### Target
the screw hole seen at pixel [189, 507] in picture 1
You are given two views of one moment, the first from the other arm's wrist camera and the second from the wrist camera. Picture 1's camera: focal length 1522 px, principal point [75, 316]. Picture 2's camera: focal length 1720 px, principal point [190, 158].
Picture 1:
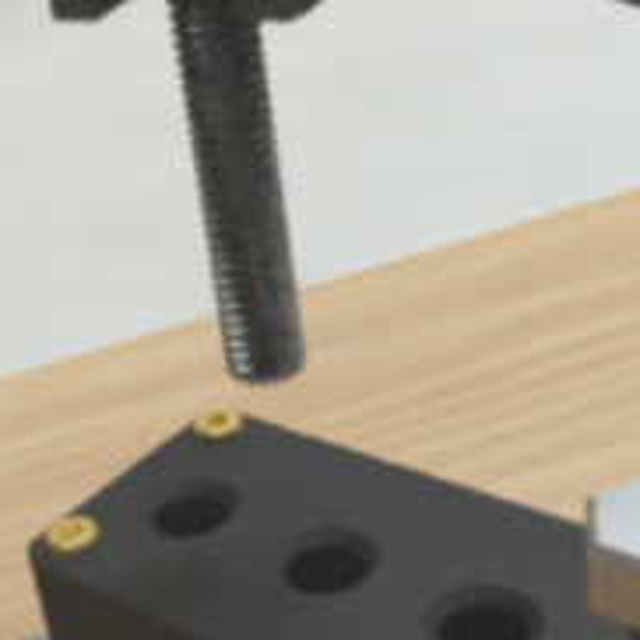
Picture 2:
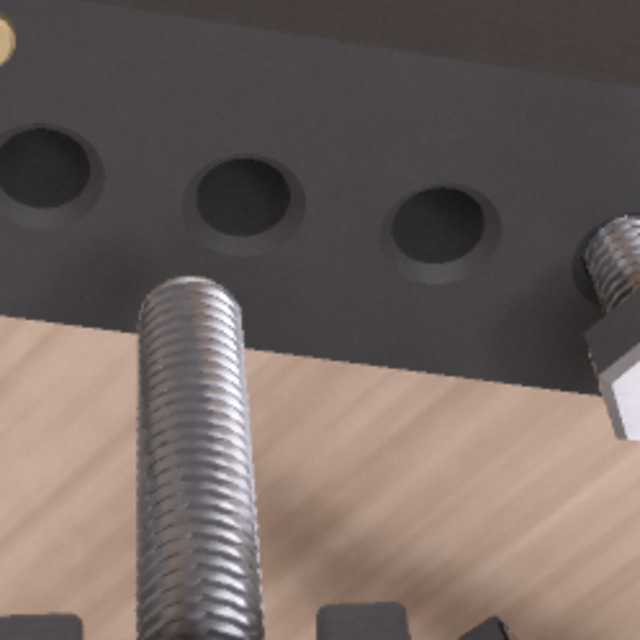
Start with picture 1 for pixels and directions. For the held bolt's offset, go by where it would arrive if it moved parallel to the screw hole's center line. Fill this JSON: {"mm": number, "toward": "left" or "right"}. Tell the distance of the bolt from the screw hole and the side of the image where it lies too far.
{"mm": 13, "toward": "right"}

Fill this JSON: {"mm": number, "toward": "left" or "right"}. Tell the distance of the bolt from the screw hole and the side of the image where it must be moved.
{"mm": 13, "toward": "left"}

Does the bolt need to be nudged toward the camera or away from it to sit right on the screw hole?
Away from it
